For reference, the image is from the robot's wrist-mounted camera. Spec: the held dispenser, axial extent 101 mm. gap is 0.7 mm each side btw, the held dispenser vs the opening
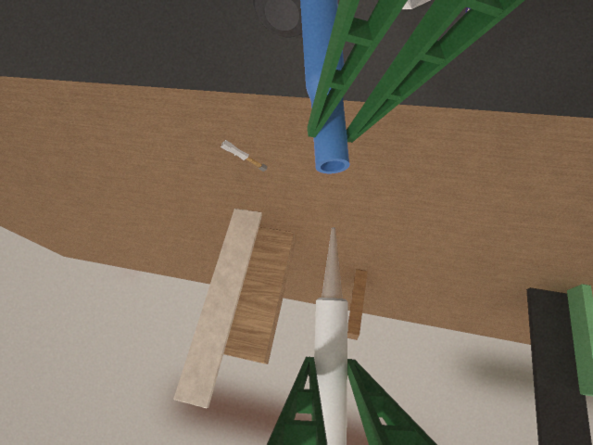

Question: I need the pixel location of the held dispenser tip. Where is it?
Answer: (333, 228)
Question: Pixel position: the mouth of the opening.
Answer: (332, 166)
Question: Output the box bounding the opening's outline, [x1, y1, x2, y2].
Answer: [320, 160, 344, 171]
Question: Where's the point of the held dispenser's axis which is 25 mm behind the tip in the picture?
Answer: (332, 285)
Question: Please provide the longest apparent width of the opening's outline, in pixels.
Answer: 24
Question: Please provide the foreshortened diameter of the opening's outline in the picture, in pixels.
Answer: 10
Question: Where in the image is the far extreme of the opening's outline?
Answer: (332, 171)
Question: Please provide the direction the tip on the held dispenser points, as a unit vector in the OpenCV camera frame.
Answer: [0.05, -0.97, 0.25]
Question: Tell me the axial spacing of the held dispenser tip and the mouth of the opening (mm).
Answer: 22.9
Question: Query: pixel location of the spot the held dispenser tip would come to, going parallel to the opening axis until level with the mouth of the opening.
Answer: (329, 179)
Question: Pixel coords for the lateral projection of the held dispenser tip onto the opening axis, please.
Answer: (336, 219)
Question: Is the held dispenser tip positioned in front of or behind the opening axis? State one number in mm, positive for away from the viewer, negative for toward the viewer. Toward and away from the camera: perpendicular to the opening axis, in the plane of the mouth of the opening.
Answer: 13.4
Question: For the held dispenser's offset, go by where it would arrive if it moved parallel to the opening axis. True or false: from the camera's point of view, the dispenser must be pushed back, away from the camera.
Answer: False
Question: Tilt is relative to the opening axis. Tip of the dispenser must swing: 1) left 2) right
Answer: 1
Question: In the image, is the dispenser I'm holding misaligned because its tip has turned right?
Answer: Yes
